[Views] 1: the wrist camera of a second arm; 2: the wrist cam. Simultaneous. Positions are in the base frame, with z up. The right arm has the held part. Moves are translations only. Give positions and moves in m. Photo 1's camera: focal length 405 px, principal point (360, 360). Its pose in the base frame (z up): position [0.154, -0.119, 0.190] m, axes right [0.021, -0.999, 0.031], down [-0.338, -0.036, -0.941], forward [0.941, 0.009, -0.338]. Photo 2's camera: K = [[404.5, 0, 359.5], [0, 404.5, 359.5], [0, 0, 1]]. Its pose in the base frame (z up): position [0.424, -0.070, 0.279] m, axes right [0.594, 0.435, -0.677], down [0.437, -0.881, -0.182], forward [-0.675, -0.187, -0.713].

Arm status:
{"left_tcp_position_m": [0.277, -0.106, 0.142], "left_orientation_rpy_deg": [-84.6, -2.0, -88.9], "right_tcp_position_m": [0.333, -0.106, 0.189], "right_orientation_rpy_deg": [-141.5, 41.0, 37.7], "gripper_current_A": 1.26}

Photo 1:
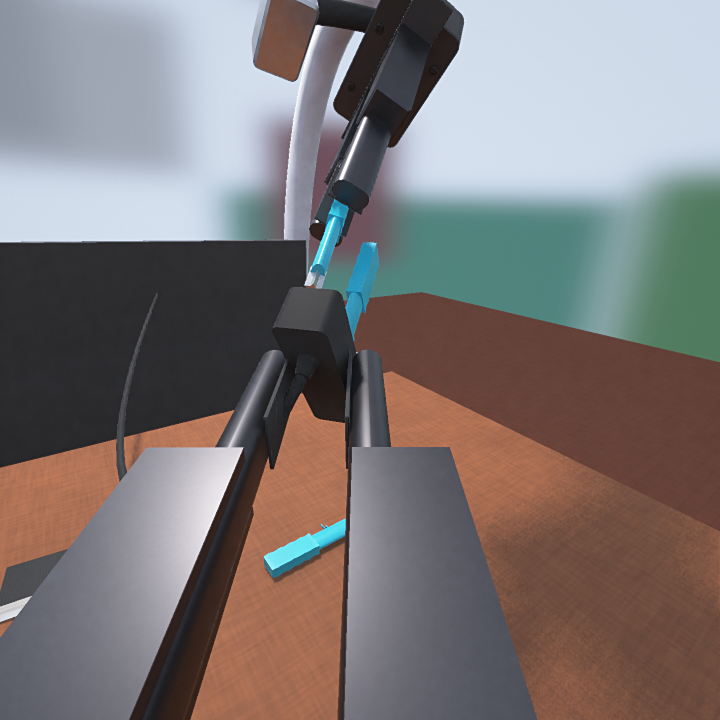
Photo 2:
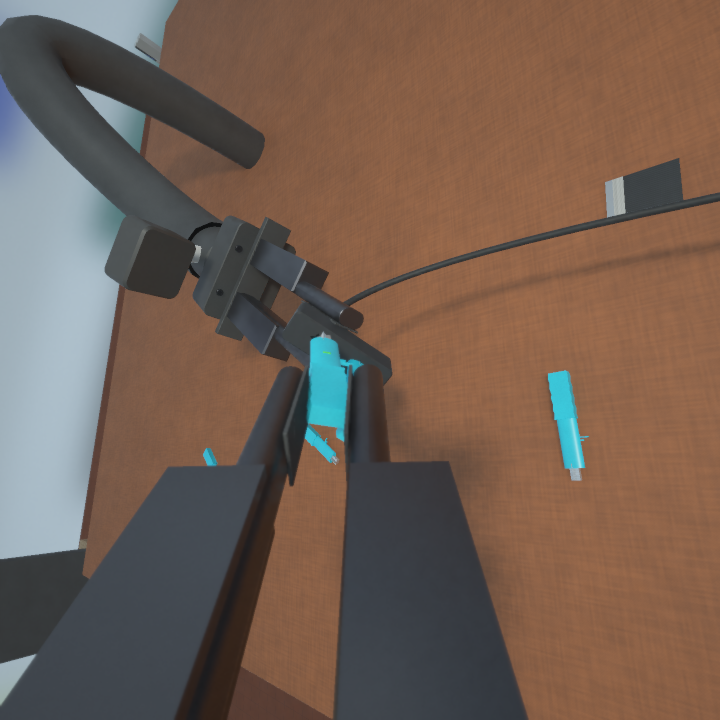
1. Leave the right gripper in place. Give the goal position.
[0.333, -0.106, 0.189]
